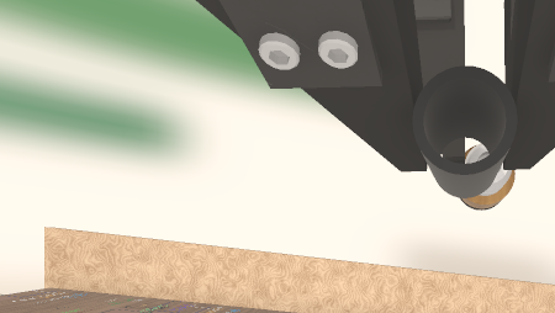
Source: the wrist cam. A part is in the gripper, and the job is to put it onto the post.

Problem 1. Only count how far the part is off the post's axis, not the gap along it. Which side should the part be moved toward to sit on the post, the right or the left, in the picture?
right
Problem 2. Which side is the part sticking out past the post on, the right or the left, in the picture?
left
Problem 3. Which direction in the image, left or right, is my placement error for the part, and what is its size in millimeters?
Left, 6.5 mm
